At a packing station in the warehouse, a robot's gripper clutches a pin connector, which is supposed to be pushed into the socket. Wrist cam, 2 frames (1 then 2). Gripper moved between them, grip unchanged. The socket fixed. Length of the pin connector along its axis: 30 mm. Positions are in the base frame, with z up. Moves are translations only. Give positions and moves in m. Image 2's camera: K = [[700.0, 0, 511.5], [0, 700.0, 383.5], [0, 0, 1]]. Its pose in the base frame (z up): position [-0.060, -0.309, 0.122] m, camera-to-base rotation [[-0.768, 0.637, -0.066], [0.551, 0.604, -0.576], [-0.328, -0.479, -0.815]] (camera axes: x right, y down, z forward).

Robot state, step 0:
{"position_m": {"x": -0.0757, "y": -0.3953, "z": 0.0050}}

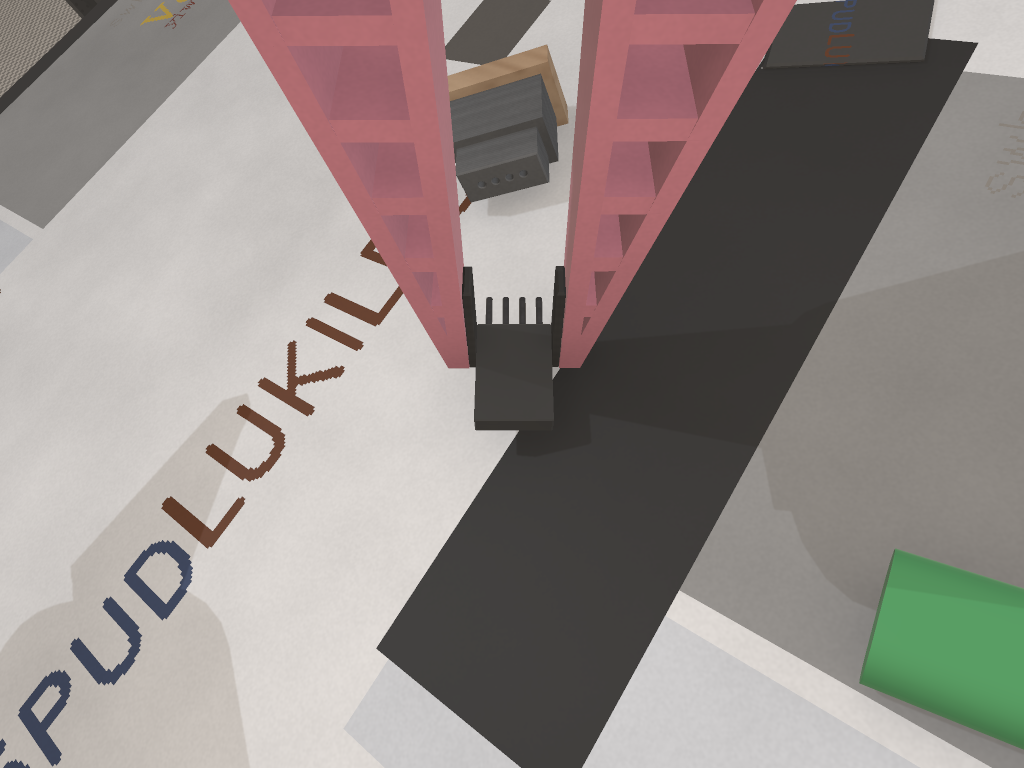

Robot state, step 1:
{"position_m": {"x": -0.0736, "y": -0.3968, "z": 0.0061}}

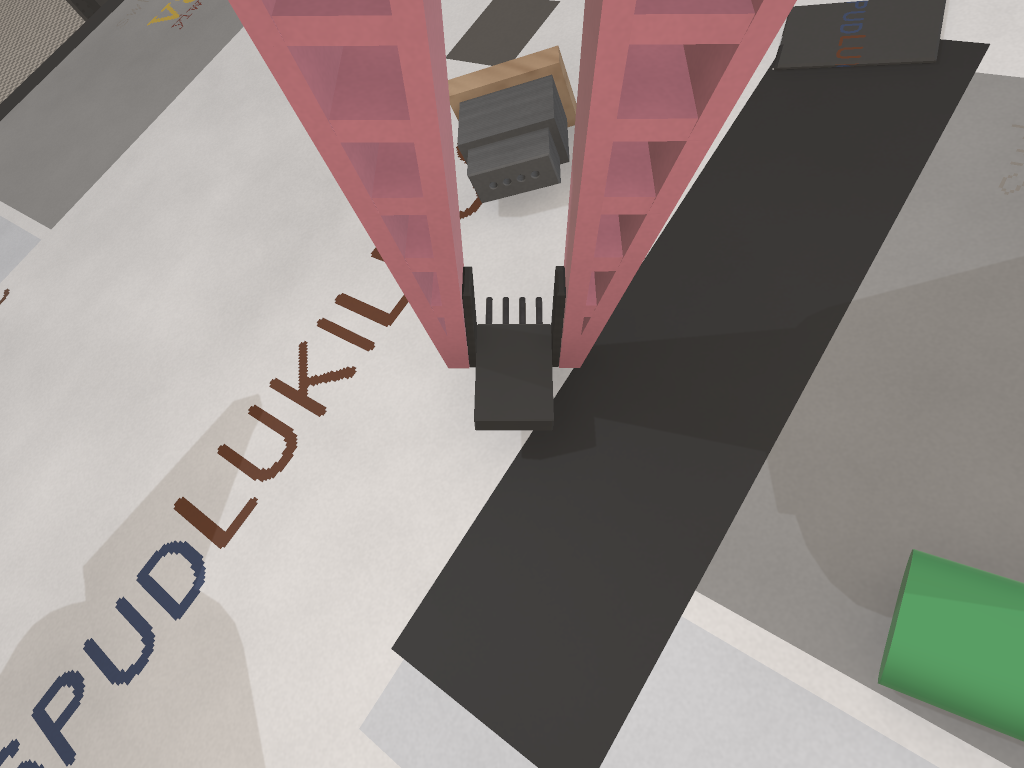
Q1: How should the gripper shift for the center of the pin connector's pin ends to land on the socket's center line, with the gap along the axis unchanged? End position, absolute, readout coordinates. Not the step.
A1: {"x": -0.0737, "y": -0.3967, "z": 0.0061}
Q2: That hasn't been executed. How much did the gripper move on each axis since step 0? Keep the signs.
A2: {"x": 0.0021, "y": -0.0015, "z": 0.0011}
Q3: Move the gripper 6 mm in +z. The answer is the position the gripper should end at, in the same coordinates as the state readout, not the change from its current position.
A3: {"x": -0.0736, "y": -0.3968, "z": 0.0121}
